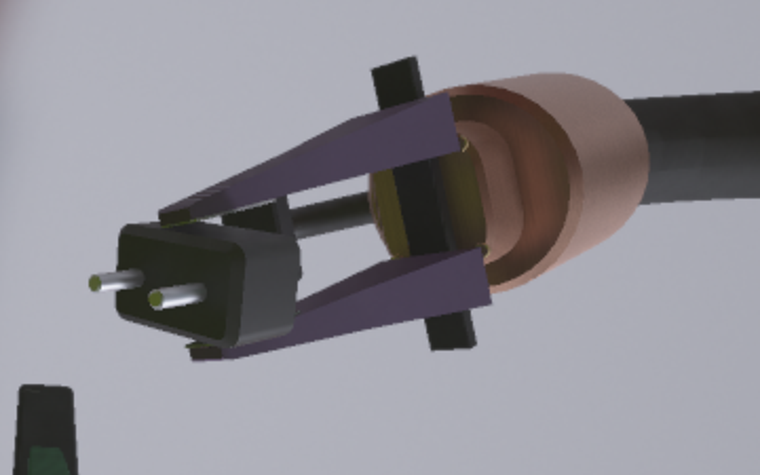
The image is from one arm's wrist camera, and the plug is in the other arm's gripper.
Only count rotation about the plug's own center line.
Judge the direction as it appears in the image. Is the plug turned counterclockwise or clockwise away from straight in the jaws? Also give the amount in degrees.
17 deg clockwise
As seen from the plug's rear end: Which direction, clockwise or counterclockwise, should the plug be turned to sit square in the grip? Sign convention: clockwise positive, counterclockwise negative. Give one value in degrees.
+17
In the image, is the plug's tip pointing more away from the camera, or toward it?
Toward
